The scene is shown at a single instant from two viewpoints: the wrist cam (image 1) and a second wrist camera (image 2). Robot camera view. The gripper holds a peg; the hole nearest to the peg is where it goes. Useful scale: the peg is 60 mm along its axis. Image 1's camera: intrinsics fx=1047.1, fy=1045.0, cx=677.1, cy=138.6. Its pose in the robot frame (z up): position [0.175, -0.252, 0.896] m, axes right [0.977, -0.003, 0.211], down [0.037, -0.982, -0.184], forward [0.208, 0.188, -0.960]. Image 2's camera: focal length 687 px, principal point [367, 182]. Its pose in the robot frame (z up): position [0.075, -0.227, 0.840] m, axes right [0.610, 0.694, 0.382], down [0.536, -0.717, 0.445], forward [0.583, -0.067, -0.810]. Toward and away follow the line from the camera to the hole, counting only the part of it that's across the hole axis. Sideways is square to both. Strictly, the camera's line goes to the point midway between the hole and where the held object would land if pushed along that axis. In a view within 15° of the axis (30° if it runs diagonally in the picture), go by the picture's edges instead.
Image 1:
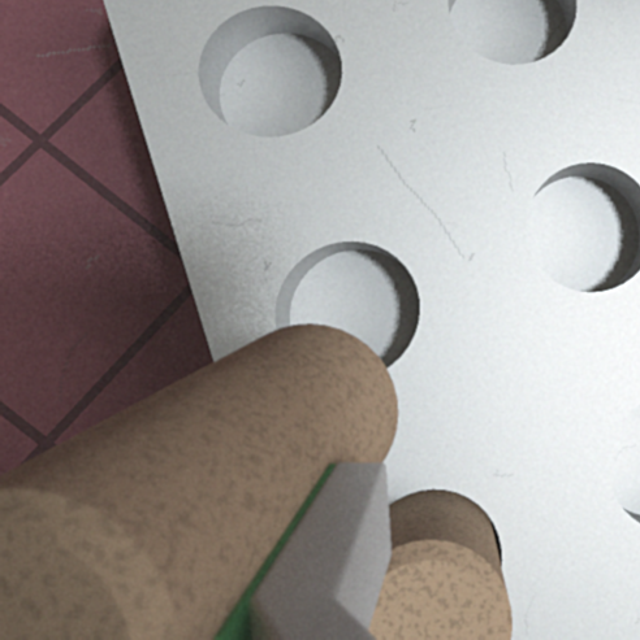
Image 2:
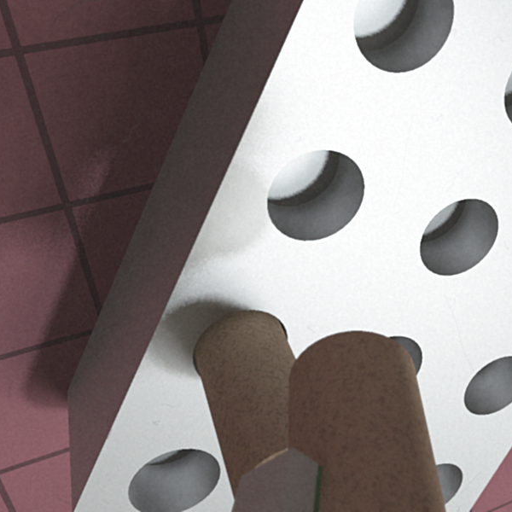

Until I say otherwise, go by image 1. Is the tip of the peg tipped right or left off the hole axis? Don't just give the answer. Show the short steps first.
Tip at [315, 407]
50 mm back along its center line: [81, 595]
If it were straight, that would be at [235, 448]
The difference has a component of 148.6 px left
At about 14.39 px/mm, that's 148.6 / 14.39 = 10.3 mm
Its back end leans asin(10.3 / 50) = 12° that way, so its tip points right
Answer: Right

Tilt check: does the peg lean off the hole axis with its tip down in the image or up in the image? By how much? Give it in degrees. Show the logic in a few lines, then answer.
Tip at [315, 407]
50 mm back along its center line: [81, 595]
If it were straight, that would be at [235, 448]
The difference has a component of 147.8 px down in the image
At about 14.02 px/mm, that's 147.8 / 14.02 = 10.5 mm
Its back end leans asin(10.5 / 50) = 12° that way, so its tip points up in the image
Answer: 12° up

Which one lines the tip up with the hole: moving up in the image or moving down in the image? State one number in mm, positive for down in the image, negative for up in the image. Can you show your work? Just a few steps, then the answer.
Tip at [315, 407], hole at [348, 310]
Gap along the axis ≈ 44.4 mm
Pushed straight in, it lands at [348, 390]
Its miss has a component of 79.9 px down in the image
Scale that way ≈ 6.23 px/mm
Offset = 79.9 / 6.23 = 12.8 mm
Answer: -12.8
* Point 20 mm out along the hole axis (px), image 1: [336, 307]
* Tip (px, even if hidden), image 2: [351, 371]
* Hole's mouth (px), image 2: [317, 196]
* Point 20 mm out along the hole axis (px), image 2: [349, 243]
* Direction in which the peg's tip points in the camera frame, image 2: [-0.09, -0.46, 0.88]
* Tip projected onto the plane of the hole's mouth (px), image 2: [279, 239]
